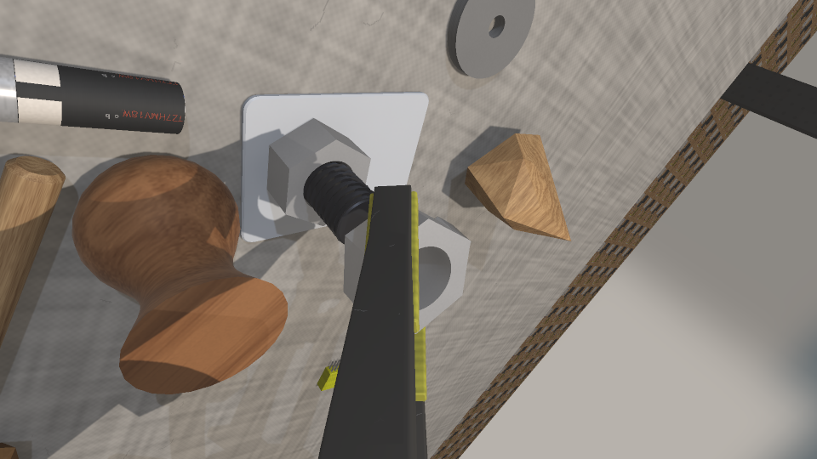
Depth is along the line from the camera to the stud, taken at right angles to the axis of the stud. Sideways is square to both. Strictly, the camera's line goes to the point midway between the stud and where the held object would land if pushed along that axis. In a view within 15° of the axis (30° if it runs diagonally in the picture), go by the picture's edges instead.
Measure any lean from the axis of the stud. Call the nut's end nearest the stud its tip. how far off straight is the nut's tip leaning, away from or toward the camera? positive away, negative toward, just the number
+15.7°
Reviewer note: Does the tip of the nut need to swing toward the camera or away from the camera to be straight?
The tip needs to swing 15.7° toward the camera.
